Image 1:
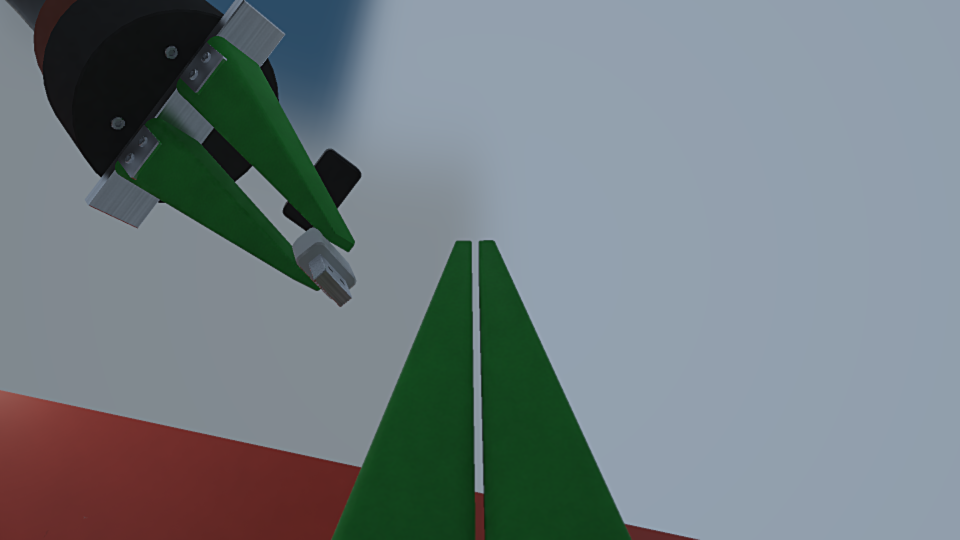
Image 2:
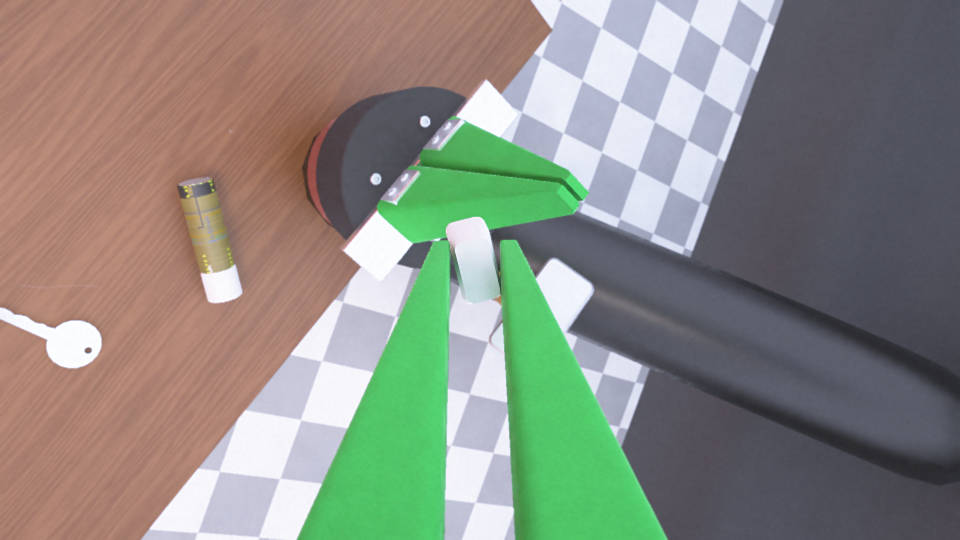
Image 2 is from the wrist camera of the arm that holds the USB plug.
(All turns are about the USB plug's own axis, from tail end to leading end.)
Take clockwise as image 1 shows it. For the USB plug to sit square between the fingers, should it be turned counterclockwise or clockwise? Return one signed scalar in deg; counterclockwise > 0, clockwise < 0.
13.0

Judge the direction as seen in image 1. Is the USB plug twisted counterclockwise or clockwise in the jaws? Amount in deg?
13.0 degrees clockwise

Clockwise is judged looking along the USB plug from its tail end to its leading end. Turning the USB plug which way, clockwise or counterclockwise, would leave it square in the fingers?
clockwise
